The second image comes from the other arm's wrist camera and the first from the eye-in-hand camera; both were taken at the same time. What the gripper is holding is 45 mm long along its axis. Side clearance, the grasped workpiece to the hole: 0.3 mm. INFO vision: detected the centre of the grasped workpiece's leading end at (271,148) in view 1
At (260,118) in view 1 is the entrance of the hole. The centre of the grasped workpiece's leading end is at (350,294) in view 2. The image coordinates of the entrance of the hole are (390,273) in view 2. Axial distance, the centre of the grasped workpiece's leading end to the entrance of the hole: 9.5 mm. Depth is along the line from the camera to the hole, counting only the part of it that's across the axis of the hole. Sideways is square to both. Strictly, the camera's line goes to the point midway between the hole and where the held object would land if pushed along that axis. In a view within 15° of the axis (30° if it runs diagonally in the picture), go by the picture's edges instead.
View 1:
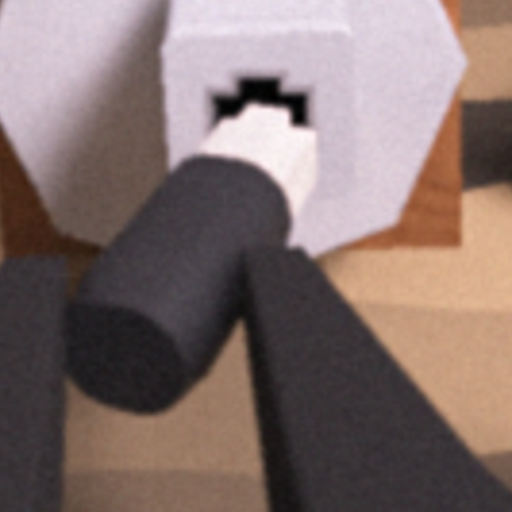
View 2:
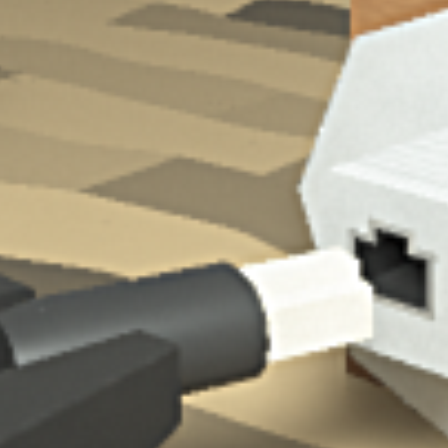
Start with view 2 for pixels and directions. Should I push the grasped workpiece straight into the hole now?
Not yet. Swing the grasped workpiece's tail end 11° down in the image and 17° towards the camera, pivoting on its tip. Shift the grasped workpiece 1.1 mm away from the camera. Then guide it straight in.
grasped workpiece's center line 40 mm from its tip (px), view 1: (142,328)
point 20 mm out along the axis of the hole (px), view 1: (265,192)
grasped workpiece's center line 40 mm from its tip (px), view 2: (46,360)
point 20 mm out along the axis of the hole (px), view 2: (287,321)
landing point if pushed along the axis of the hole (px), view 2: (397,273)
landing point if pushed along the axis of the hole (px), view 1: (268,115)
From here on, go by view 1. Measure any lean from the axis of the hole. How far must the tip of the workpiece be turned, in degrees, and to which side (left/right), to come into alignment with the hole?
20 degrees, left
